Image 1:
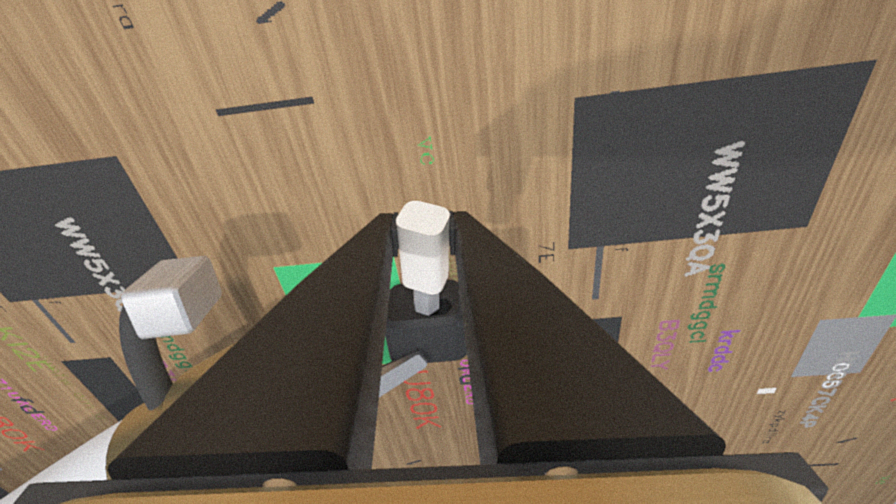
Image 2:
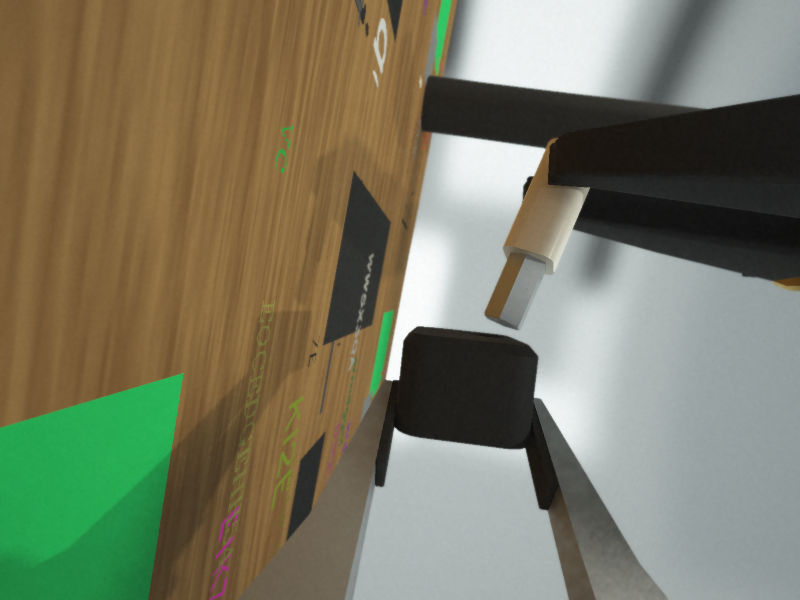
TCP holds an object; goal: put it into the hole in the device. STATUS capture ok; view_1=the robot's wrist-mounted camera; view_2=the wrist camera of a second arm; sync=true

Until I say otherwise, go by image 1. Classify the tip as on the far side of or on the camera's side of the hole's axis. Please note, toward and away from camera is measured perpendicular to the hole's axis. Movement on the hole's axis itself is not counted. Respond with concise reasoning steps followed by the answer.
Image 1: tip at (426,304), hole at (438,305)
Image 2: tip at (501,322), hole at (483,334)
Let g be the gap along the axis, d the offset away from image 1's camera, and s the offset to the right in image 1
s ≈ -4.6 mm
In image 1 it looks 1.1 mm out along the axis: 0.79 g + 0.61 d + 0.01 s = 1.1
In image 2 it looks 4.2 mm across the axis (right is positive): -0.97 d - 0.25 s = 4.2
Solving: g = 3.9 mm, d = -3.1 mm
Answer: camera's side
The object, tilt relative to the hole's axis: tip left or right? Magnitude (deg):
left, 4°
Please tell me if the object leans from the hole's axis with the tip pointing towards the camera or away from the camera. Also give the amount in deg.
away, 18°
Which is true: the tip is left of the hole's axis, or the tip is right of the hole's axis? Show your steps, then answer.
Tip at (426,304), hole at (438,305)
Gap along the axis ≈ 3.8 mm
Pushed straight in, it lands at (427,312)
Its miss has a component of 11.2 px left
Scale that way ≈ 2.45 px/mm
Offset = 11.2 / 2.45 = 4.6 mm
Answer: left
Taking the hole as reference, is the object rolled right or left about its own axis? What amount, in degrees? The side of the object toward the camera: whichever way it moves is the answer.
left, 21°
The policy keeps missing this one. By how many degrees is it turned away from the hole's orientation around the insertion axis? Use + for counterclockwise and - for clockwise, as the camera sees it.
-21°
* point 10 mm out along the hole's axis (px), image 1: (435,286)
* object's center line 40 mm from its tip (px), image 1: (423,236)
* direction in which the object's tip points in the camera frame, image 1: [0.00, 0.67, 0.74]
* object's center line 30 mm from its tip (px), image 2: (546,219)
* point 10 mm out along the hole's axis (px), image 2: (487,298)
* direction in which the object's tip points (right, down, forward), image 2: [-0.41, 0.91, -0.06]
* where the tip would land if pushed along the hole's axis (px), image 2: (500,337)
